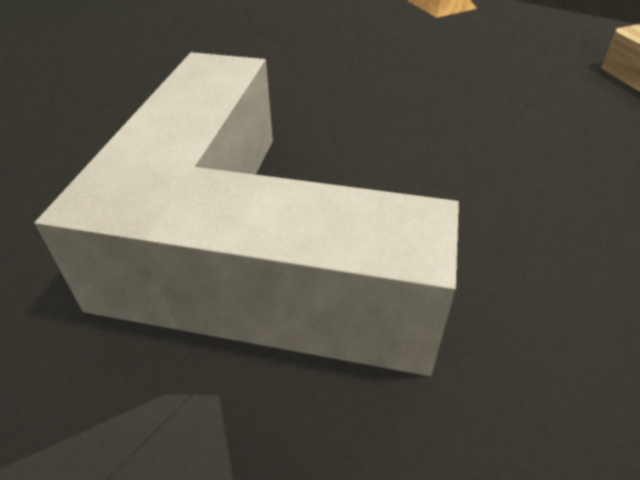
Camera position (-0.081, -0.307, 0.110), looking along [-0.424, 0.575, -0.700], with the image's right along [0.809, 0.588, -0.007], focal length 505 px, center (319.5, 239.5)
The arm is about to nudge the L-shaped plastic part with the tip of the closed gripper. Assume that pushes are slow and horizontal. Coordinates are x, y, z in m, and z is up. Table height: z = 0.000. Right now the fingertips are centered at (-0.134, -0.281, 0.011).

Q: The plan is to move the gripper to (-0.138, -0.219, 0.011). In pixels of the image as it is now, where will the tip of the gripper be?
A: (341, 232)

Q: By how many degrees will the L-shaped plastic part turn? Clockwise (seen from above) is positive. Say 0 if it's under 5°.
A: -31
